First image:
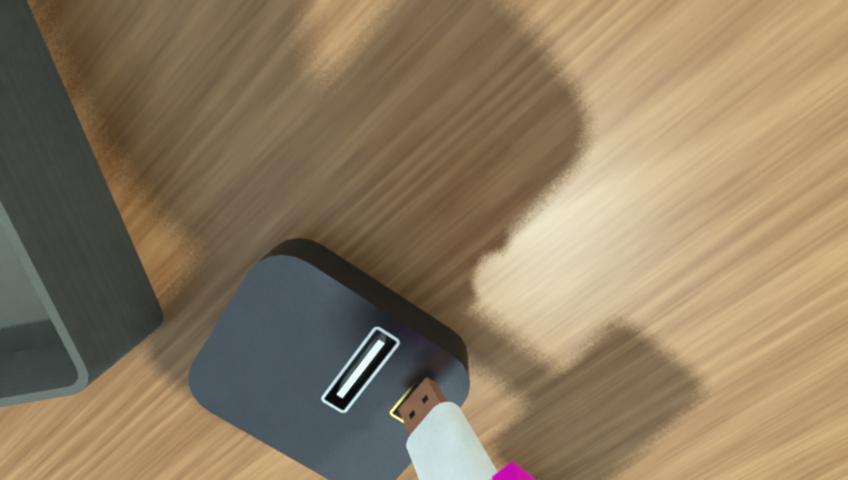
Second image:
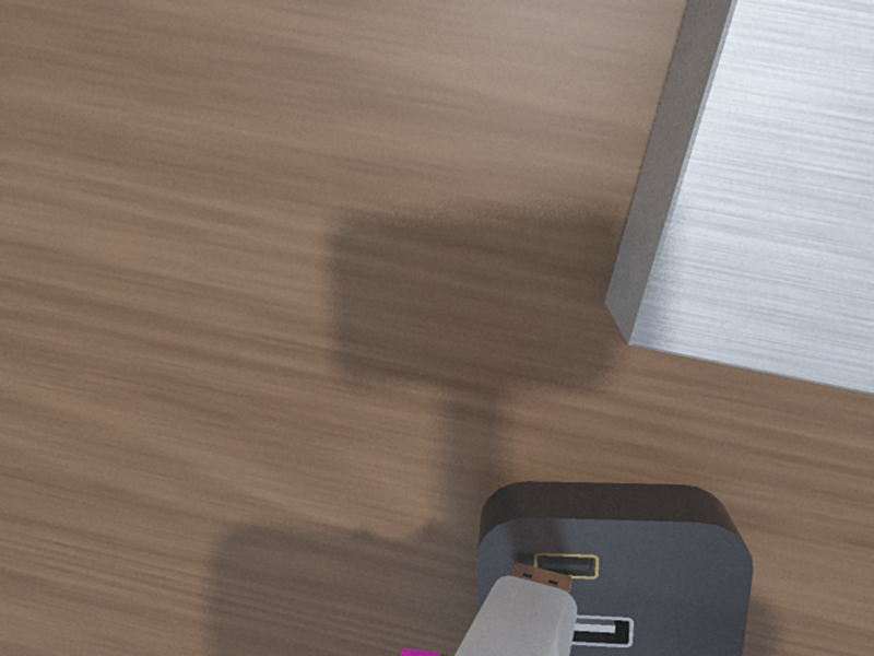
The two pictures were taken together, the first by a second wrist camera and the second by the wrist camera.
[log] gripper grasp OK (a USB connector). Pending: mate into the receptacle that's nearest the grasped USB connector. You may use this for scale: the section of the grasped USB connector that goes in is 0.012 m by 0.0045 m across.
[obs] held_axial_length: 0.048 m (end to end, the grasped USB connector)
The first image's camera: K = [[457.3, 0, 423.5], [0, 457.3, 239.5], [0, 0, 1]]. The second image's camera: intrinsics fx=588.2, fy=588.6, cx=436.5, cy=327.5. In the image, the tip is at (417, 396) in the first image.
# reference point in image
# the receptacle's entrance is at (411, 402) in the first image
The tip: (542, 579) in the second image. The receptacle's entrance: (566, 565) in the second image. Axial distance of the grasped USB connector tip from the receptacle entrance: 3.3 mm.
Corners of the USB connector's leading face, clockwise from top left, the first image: (426, 376), (437, 383), (409, 415), (397, 409)
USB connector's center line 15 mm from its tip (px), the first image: (437, 435)
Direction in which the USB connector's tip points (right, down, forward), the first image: [-0.32, -0.33, 0.89]
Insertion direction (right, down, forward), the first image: [0.05, -0.31, 0.95]
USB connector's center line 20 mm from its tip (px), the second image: (527, 620)
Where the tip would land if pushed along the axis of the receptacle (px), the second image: (541, 568)
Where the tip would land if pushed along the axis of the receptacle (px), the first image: (418, 388)
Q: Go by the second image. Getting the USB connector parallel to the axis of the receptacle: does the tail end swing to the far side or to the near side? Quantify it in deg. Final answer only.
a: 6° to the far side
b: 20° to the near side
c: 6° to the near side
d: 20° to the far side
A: d
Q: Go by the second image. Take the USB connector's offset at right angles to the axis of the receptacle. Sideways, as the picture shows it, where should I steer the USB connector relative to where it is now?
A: Further right
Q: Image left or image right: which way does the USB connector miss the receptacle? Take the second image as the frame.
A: Image left
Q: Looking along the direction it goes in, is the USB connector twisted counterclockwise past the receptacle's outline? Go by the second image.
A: No.
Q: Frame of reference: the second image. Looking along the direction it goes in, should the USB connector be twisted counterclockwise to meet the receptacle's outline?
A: Yes.
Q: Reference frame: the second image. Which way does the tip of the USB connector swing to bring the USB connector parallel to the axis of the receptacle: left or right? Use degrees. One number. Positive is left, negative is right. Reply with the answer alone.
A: 9
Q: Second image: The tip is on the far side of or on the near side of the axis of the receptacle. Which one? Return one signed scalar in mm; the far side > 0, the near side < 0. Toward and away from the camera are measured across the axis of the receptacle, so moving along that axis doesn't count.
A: 0.5
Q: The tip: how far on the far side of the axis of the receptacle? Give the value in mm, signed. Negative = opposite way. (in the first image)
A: -5.0
